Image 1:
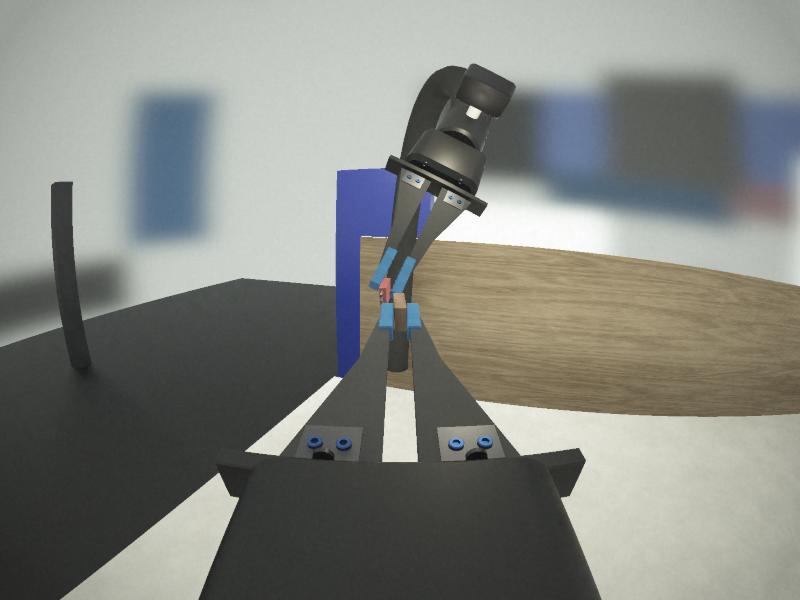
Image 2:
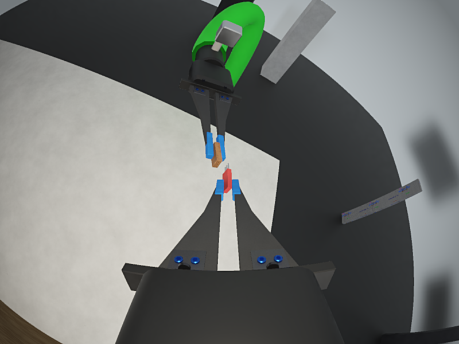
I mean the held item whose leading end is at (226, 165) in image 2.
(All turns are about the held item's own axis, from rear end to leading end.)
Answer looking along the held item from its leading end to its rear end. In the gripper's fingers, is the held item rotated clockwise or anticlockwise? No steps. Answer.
anticlockwise
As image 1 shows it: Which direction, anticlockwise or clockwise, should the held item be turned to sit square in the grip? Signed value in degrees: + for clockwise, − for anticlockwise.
+27
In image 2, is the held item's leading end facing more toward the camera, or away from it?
away
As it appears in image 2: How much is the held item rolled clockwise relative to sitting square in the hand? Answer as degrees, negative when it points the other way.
+27
